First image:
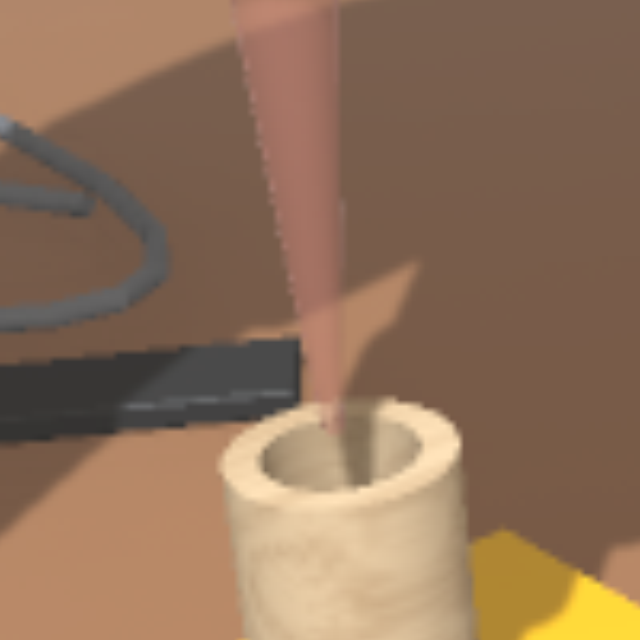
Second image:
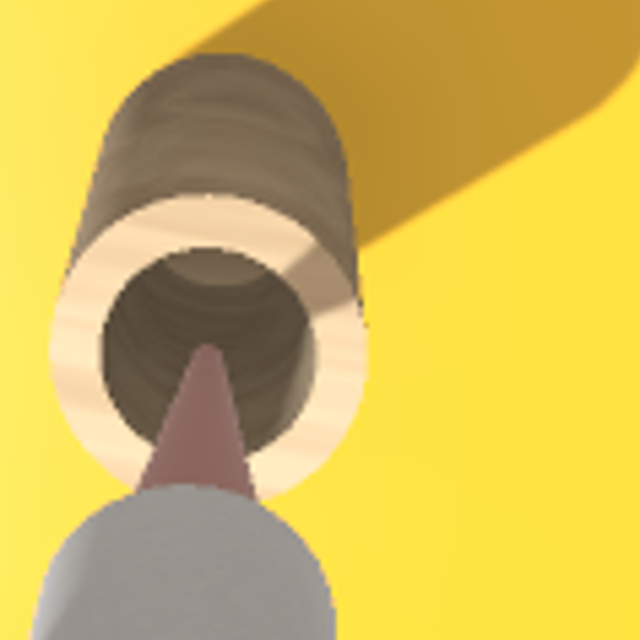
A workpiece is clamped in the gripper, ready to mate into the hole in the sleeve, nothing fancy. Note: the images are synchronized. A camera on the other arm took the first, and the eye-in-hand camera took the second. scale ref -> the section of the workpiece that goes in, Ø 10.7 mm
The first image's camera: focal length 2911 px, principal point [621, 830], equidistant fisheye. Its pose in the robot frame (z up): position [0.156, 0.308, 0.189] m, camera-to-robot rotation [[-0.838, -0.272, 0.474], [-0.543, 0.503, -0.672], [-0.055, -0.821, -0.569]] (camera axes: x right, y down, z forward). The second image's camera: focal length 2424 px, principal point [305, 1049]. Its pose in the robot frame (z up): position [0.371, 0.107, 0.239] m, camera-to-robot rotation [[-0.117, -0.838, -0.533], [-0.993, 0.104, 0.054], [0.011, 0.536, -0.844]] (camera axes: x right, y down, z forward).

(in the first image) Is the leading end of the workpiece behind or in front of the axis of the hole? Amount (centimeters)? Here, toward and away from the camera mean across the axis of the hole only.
0.0 cm
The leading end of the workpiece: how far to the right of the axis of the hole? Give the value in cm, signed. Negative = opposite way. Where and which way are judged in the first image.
0.0
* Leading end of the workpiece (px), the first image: [333, 429]
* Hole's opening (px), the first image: [340, 452]
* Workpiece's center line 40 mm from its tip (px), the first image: [288, 35]
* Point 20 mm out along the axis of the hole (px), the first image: [318, 262]
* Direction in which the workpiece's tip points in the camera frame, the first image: [0.06, 0.82, 0.57]
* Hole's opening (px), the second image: [208, 357]
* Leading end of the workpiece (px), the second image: [207, 359]
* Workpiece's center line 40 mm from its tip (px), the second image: [191, 559]
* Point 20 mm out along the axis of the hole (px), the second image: [201, 446]
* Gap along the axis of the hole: 0.2 cm
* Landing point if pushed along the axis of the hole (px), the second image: [208, 349]
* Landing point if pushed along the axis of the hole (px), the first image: [335, 451]
